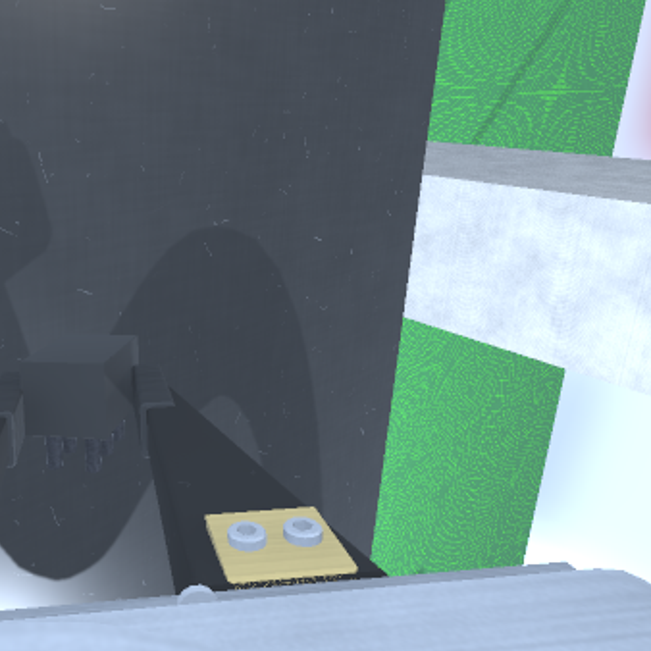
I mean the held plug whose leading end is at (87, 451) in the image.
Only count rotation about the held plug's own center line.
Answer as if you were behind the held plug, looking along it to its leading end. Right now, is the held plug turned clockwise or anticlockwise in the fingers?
Clockwise
